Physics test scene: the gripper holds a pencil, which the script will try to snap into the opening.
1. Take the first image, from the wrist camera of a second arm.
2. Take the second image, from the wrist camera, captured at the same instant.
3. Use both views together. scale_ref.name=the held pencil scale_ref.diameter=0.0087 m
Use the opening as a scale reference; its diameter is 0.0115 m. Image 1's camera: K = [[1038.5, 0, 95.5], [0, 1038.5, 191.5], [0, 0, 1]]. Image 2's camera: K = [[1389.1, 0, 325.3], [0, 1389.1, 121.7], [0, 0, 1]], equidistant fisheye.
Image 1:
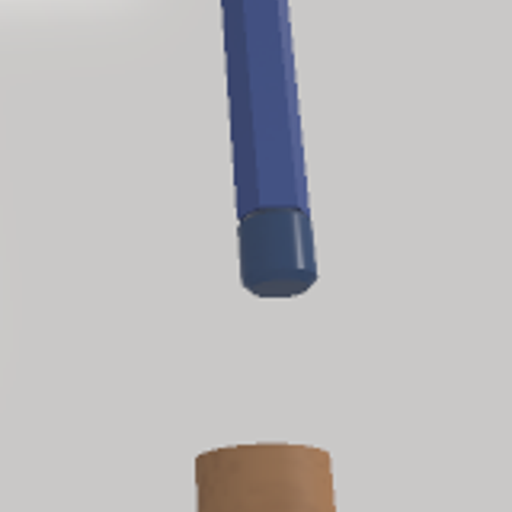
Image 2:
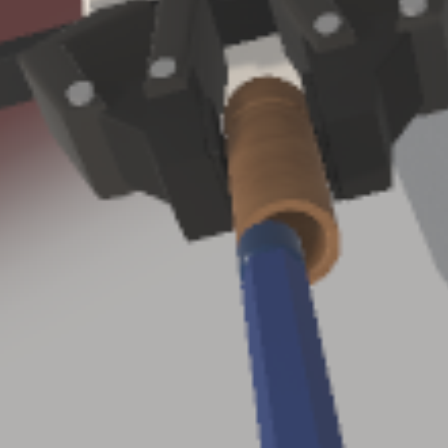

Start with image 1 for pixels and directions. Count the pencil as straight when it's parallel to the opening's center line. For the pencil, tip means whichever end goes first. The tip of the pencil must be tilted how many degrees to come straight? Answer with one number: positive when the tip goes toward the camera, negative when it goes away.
+2.6°
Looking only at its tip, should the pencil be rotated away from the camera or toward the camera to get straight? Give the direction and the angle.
Toward the camera, 2.6°
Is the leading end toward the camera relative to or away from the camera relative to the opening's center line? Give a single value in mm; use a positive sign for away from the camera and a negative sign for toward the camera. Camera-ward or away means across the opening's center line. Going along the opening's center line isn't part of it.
-10.0
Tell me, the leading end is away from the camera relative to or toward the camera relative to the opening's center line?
Toward
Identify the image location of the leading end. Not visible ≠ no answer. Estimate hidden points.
[279, 289]
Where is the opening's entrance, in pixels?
[261, 459]
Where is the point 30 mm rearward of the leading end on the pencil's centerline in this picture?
[259, 61]
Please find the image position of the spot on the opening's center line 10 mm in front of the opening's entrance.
[256, 374]
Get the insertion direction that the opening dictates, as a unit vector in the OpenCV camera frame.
[0.00, 0.89, -0.45]
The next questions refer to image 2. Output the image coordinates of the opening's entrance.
[289, 245]
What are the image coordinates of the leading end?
[268, 246]
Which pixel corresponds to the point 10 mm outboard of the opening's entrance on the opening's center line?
[295, 280]
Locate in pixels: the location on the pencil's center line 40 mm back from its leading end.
[296, 413]
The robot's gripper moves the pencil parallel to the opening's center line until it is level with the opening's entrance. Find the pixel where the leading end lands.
[259, 188]
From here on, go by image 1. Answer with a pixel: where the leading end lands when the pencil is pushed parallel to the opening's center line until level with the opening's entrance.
[292, 437]
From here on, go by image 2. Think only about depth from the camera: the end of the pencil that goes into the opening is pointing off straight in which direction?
Away from the camera
